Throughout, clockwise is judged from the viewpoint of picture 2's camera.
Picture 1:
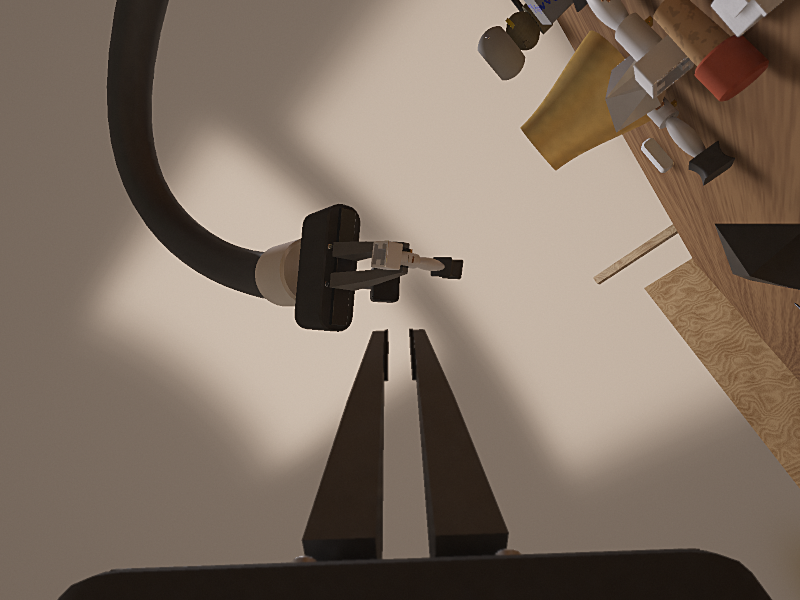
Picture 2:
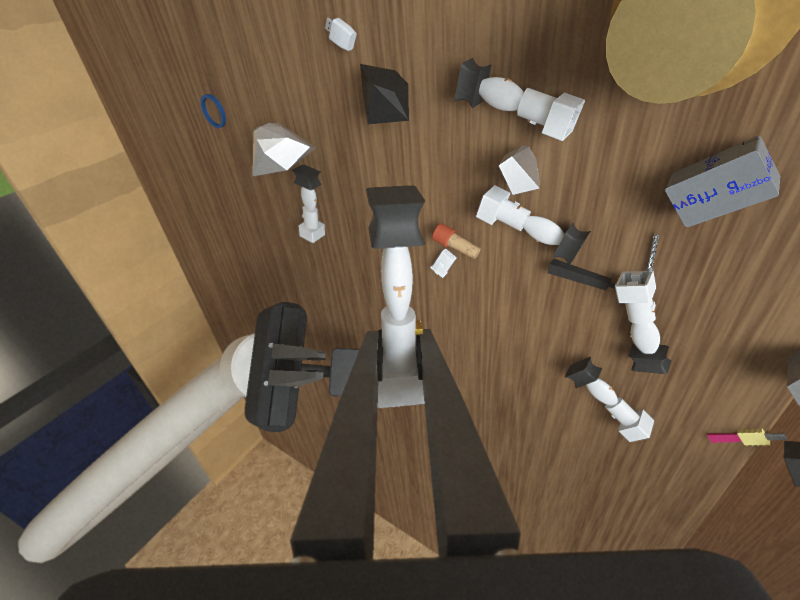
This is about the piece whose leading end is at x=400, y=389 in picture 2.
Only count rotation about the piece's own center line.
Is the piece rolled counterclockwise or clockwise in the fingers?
counterclockwise
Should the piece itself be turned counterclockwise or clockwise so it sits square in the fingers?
clockwise
